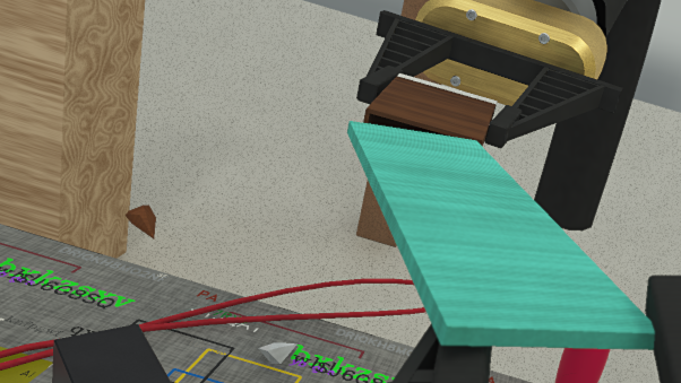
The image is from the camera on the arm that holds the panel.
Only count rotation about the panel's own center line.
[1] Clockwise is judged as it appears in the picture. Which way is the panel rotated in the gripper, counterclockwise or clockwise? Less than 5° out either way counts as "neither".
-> clockwise
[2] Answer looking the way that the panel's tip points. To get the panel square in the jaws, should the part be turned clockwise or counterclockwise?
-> counterclockwise
